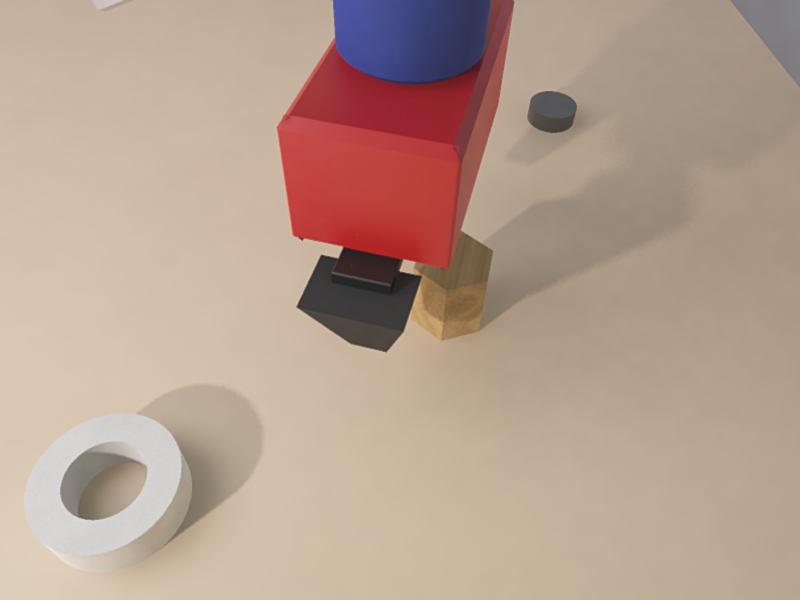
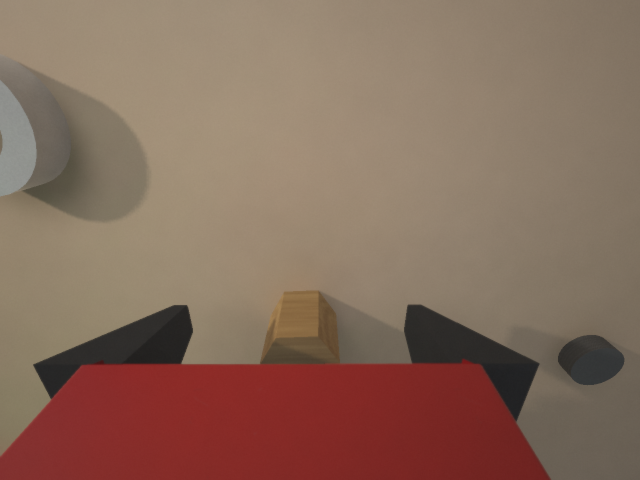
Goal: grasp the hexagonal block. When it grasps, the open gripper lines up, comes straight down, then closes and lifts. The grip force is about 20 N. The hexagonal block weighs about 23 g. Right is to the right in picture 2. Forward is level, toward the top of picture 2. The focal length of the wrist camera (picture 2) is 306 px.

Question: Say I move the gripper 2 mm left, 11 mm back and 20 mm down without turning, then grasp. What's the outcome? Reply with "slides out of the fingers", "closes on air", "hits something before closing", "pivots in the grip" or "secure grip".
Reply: secure grip

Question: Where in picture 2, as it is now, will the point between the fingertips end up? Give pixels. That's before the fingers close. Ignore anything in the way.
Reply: (297, 310)

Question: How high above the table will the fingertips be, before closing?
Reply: 13 mm
